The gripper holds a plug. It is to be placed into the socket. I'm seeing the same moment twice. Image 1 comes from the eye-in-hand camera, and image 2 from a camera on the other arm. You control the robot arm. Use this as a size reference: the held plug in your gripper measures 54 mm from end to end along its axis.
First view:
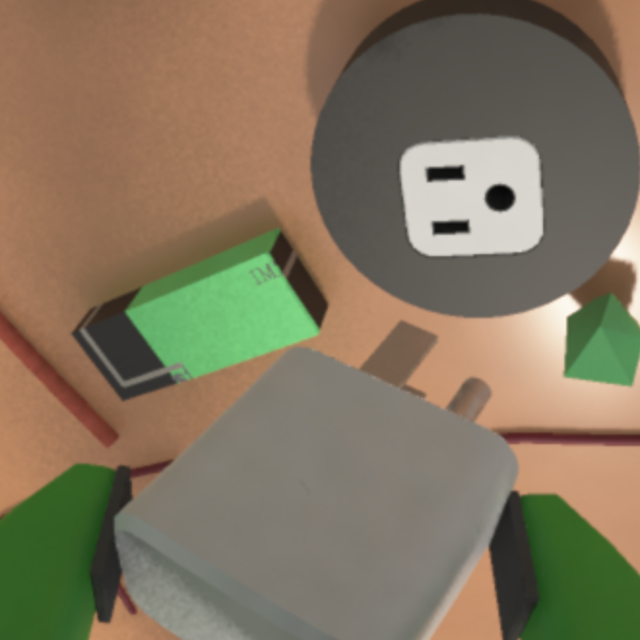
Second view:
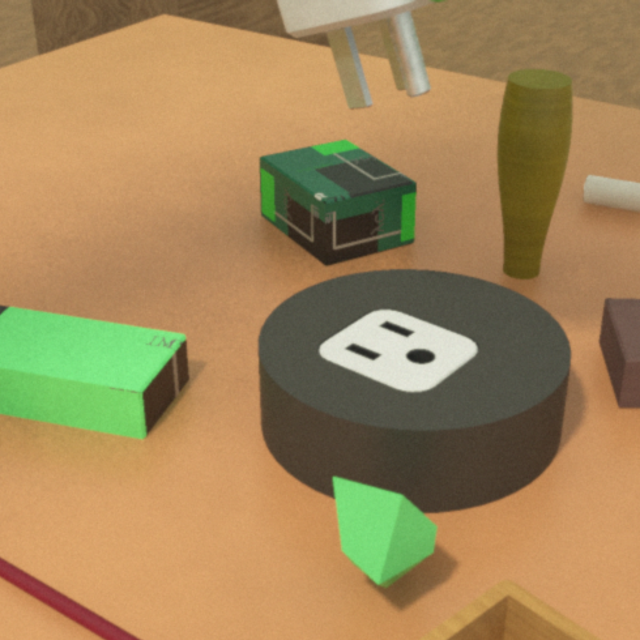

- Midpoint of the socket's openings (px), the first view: (472, 199)
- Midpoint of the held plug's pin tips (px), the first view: (444, 372)
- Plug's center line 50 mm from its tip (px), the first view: (249, 617)
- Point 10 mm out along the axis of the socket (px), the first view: (469, 222)
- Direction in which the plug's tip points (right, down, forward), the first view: [0.59, -0.42, 0.69]
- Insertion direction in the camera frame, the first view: [0.27, -0.40, 0.88]
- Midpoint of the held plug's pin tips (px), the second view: (401, 96)
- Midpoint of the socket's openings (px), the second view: (398, 347)
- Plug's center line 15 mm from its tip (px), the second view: (379, 19)
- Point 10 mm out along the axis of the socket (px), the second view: (400, 308)
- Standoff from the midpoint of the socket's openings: 57.1 mm
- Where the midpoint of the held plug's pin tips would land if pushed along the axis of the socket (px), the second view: (392, 346)
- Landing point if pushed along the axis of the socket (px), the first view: (466, 202)
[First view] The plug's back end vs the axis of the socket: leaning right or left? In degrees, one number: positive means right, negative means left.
-20
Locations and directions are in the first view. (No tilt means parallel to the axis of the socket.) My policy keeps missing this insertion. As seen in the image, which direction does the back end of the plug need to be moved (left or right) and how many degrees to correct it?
Right, 20 degrees
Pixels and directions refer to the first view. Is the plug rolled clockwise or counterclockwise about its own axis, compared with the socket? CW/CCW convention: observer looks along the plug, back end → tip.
Clockwise
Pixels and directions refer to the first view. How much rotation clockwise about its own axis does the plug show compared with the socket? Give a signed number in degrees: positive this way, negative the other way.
14
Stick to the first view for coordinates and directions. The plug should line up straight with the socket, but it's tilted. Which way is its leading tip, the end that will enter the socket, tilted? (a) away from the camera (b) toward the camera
b
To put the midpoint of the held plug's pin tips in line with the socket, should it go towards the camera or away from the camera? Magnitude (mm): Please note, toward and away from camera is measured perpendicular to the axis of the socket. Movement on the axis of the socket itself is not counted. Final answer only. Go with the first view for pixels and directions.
Towards, 0.8 mm
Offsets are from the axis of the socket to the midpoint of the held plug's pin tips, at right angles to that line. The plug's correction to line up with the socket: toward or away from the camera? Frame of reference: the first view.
Toward
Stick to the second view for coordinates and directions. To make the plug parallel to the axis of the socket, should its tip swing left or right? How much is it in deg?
Left, 18°
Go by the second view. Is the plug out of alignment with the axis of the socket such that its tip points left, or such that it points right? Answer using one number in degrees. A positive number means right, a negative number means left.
18
